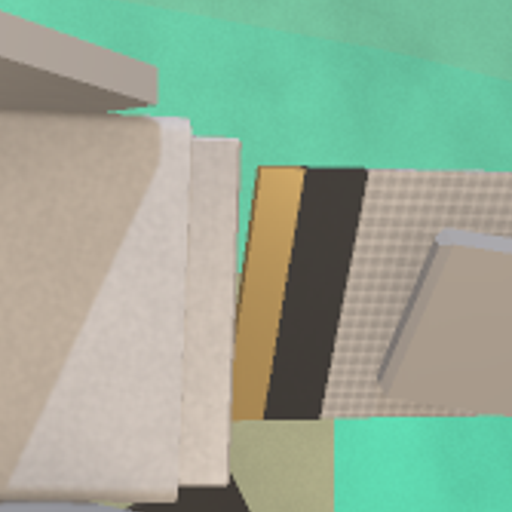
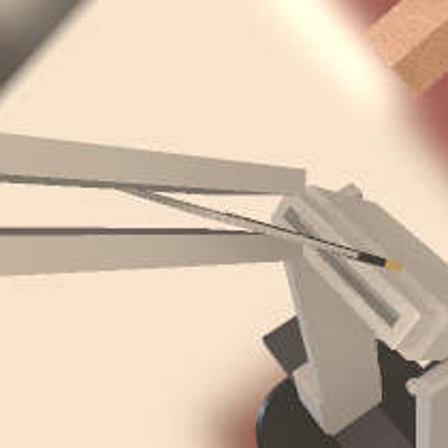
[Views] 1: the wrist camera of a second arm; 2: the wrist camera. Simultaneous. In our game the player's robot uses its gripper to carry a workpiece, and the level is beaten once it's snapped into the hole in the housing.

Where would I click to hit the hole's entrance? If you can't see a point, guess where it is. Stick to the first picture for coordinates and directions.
(226, 312)
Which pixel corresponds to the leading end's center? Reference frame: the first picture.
(239, 299)
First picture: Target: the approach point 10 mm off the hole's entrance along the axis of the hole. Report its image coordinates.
(332, 315)
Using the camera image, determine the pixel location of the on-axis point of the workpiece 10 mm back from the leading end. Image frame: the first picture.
(340, 300)
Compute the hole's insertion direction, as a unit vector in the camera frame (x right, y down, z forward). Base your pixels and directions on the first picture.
[-1.00, -0.04, -0.08]
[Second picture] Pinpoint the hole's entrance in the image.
(334, 261)
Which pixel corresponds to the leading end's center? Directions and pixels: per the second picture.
(328, 245)
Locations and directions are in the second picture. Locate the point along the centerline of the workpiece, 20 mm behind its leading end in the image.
(231, 218)
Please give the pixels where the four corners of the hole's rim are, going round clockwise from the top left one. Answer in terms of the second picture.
(288, 205), (398, 316), (390, 327), (281, 216)
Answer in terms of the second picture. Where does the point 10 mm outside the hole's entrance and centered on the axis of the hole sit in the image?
(290, 254)
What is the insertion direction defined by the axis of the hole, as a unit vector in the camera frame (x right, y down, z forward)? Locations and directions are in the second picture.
[0.72, 0.15, 0.68]
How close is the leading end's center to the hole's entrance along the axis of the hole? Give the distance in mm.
2 mm
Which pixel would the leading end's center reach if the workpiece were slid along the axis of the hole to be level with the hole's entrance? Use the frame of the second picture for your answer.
(335, 247)
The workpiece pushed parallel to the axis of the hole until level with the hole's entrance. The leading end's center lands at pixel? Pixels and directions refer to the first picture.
(222, 299)
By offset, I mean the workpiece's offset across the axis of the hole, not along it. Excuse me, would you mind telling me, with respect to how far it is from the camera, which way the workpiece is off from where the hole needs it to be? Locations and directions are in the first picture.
Too far from the camera
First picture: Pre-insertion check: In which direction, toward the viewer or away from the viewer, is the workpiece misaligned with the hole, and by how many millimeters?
Away from the viewer, 2 mm
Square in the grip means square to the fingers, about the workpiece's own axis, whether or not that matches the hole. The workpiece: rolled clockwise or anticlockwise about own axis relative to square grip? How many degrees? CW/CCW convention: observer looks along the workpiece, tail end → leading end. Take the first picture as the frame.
9.7 degrees clockwise
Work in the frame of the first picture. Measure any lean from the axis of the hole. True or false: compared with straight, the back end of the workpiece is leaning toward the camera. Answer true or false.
false
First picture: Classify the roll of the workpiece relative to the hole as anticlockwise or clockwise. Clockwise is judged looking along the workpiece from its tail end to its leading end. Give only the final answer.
anticlockwise
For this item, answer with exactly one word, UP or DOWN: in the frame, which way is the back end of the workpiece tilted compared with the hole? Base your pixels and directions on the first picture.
UP
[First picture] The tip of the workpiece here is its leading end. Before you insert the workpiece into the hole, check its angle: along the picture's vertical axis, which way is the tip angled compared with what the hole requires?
Down
